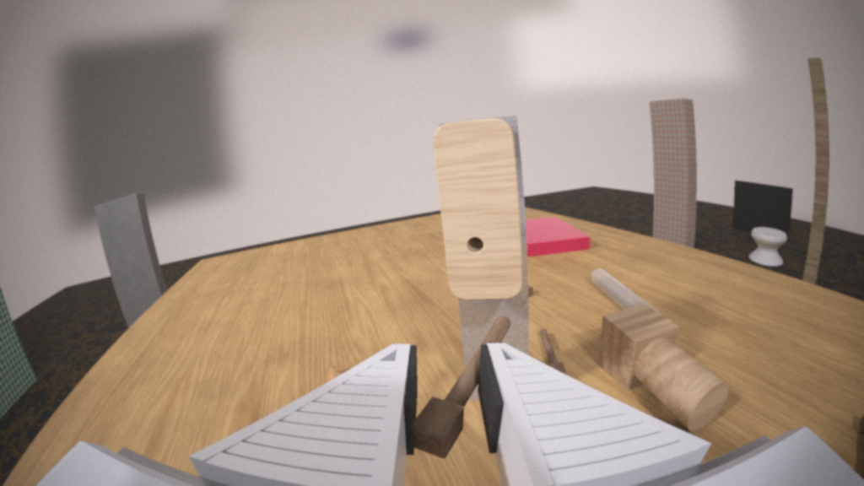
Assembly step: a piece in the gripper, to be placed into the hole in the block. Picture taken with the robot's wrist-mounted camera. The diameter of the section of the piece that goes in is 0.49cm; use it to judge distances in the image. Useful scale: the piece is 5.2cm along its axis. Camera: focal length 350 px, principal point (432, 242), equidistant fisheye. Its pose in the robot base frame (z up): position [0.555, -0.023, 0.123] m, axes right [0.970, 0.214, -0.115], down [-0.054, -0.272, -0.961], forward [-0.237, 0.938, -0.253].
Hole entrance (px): (475, 245)
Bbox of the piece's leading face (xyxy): [496, 315, 510, 328]
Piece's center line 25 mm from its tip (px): (475, 369)
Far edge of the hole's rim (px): (474, 253)
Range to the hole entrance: 11.9 cm
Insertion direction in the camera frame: [0.22, -0.27, 0.94]
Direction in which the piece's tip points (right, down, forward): [0.45, -0.31, 0.84]
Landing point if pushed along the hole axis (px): (505, 301)

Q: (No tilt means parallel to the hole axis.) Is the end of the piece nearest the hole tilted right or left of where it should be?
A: right

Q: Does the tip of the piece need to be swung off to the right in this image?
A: No.

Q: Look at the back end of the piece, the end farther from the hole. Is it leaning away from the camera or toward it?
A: Away

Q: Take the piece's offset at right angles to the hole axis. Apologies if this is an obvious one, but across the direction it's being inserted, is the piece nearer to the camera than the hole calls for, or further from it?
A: further

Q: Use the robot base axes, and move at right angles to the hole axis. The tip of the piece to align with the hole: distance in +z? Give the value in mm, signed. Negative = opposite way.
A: 21.2

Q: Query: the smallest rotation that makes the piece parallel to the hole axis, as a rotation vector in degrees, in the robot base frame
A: [-2, 0, 14]

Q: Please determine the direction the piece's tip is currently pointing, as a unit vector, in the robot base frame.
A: [0.26, 0.97, 0.03]

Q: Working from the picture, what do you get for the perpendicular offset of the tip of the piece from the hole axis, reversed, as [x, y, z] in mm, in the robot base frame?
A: [-9.2, 0.1, 21.2]
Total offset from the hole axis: 23.1 mm
